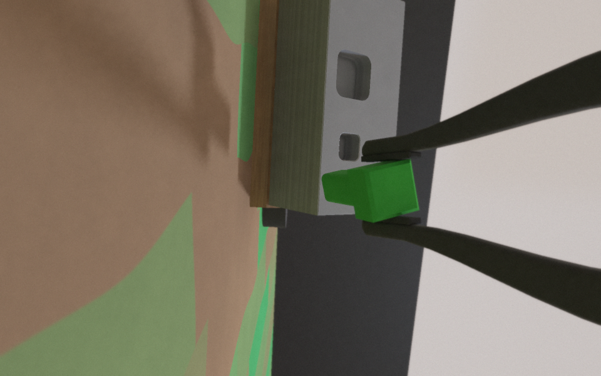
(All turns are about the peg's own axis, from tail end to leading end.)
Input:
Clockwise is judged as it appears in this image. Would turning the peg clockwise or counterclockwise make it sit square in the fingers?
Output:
clockwise
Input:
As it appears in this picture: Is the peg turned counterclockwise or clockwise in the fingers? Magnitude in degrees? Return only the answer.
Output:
12.4 degrees counterclockwise
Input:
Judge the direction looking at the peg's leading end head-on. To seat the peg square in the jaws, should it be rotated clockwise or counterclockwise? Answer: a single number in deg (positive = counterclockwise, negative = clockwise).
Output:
12.4
